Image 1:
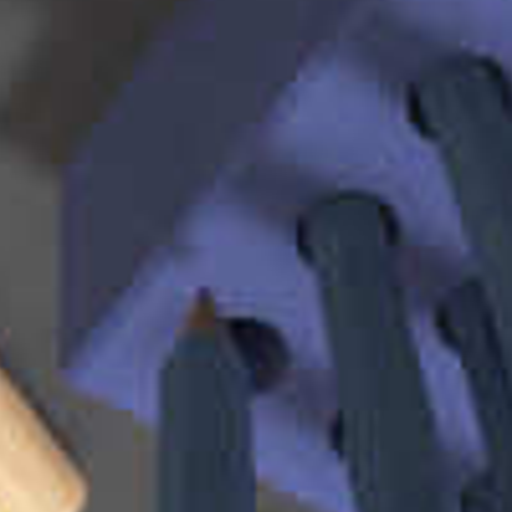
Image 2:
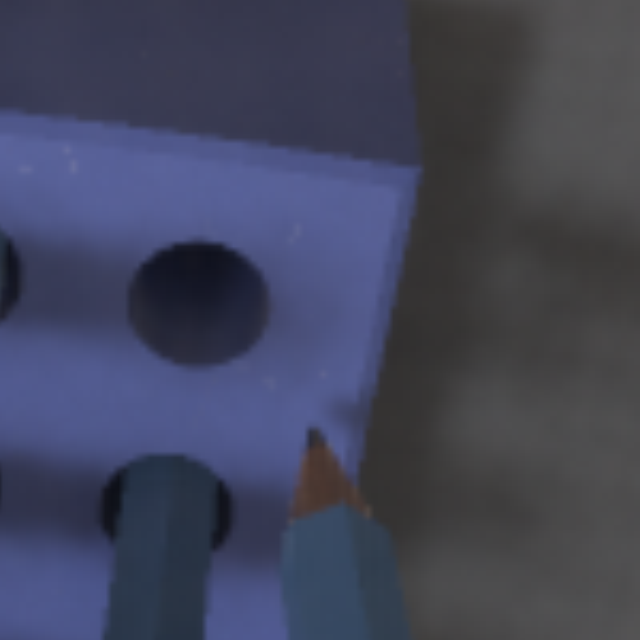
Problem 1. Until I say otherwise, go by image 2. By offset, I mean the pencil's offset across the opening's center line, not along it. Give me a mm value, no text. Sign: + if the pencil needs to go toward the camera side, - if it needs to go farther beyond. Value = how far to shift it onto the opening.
9.7
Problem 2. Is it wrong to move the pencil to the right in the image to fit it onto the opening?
Yes
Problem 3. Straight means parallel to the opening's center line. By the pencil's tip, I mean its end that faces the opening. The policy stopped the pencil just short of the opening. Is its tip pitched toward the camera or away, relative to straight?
Its tip is pitched toward the camera.
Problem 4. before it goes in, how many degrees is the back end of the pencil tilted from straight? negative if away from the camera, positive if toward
-3.6°
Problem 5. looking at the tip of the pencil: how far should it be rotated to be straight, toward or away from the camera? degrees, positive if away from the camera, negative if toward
+3.6°
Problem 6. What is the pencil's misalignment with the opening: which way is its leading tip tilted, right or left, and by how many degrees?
Left, 5.6 degrees
